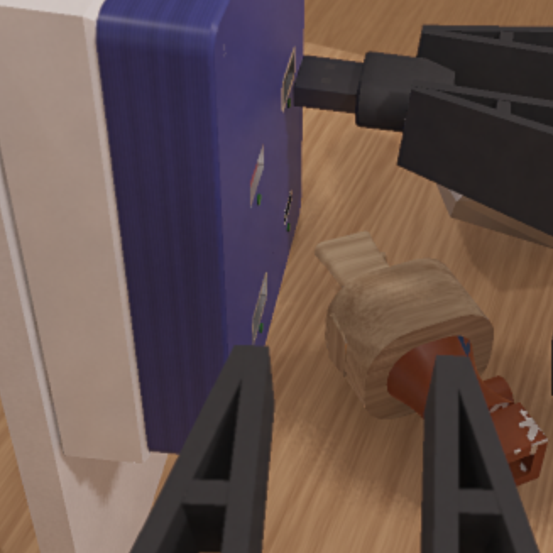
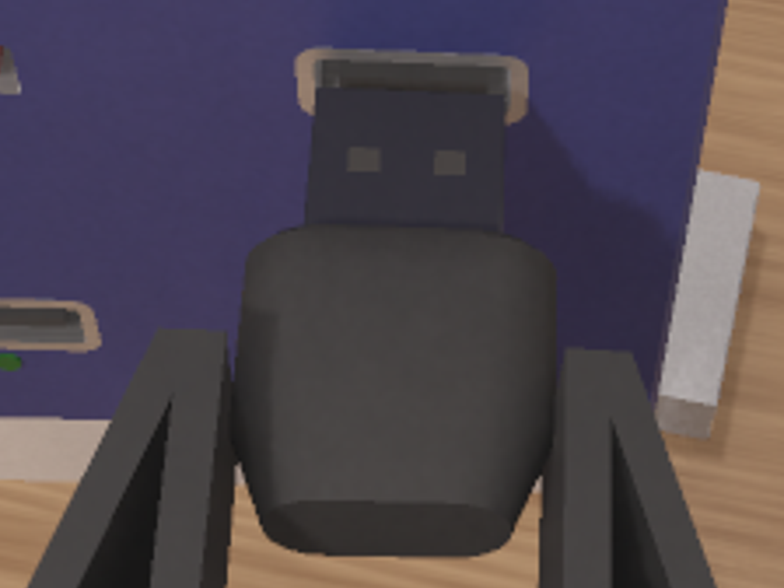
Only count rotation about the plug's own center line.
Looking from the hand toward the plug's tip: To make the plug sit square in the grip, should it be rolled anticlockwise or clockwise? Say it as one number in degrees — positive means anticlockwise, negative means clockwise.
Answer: -2
